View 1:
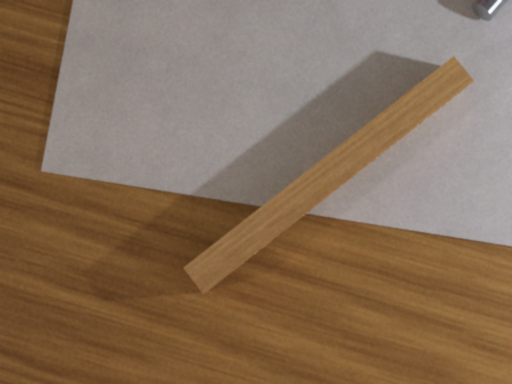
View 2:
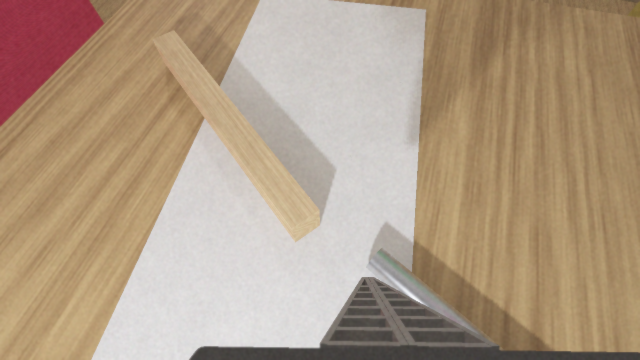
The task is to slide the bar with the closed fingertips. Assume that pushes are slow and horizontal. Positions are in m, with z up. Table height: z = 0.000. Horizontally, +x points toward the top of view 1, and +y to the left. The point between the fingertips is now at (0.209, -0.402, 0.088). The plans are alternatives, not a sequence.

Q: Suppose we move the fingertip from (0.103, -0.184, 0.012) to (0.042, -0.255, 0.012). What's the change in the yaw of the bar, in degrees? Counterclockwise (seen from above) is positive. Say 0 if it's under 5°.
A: 36

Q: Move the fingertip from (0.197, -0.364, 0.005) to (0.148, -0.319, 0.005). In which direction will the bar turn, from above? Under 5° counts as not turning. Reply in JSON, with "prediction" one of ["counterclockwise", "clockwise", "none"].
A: {"prediction": "none"}

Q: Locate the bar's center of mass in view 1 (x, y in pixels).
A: (328, 175)

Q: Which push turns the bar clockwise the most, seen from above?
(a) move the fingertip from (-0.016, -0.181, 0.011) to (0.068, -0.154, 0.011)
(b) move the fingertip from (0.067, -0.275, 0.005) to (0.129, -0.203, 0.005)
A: (a)

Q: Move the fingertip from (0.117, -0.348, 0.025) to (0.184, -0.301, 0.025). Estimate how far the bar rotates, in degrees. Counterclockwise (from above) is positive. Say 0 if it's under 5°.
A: 18
